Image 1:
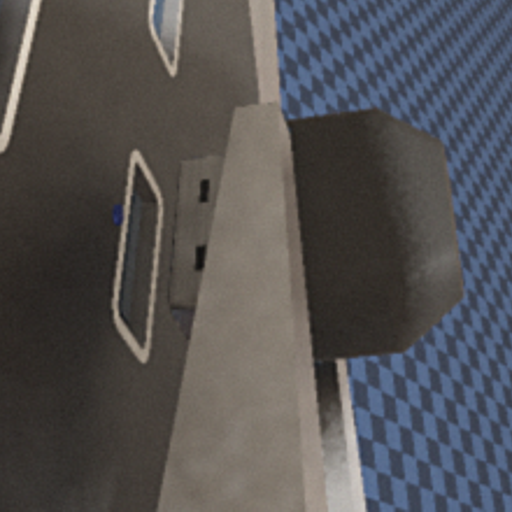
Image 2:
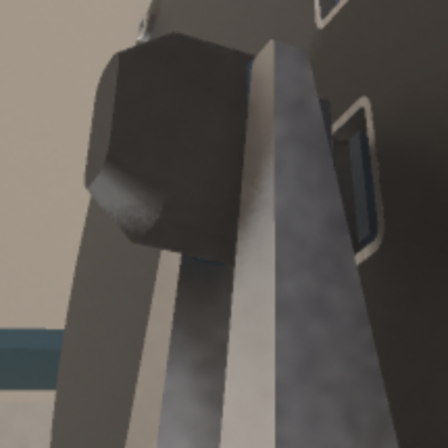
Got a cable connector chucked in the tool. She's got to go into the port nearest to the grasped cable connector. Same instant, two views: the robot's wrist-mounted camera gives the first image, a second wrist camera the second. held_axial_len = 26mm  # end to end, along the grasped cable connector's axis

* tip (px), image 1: (184, 248)
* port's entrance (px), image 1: (139, 252)
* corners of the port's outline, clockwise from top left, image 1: (135, 157), (159, 202), (144, 354), (115, 313)
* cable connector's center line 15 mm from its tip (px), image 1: (335, 230)
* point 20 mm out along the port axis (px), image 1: (338, 229)
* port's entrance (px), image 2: (352, 182)
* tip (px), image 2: (318, 174)
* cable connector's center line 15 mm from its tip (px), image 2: (198, 143)
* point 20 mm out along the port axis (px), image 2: (196, 141)
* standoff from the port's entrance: 5 mm
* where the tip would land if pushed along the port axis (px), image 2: (352, 183)
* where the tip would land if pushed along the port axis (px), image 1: (139, 253)
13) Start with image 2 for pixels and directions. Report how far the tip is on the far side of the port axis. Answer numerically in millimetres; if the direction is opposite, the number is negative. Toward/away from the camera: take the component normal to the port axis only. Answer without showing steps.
0
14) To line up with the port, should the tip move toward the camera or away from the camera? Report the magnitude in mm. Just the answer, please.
0 mm
